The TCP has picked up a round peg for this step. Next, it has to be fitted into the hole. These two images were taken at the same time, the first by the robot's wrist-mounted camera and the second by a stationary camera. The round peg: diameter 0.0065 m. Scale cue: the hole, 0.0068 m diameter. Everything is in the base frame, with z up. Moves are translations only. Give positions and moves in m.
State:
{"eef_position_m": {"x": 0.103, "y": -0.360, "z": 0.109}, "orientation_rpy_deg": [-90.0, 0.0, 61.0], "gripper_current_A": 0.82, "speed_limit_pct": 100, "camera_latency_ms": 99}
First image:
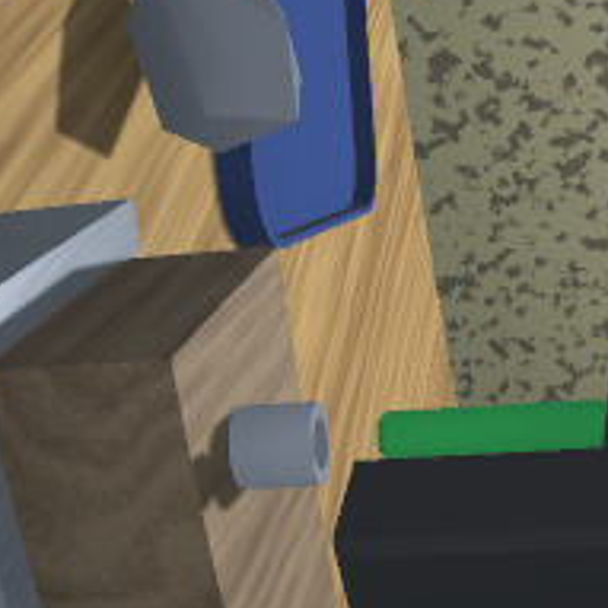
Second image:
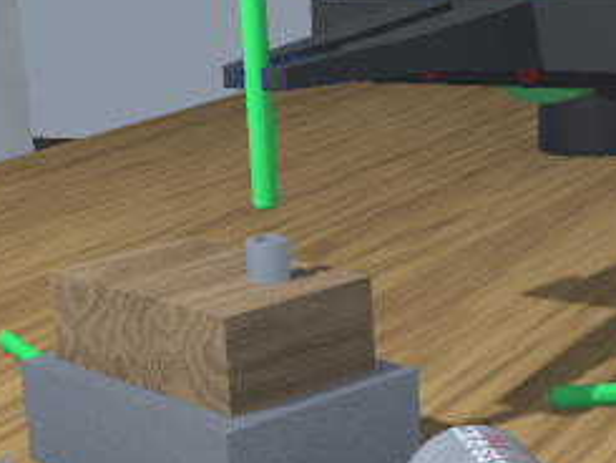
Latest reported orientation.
[-90.0, 0.0, 61.0]

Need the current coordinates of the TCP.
{"x": 0.103, "y": -0.360, "z": 0.109}
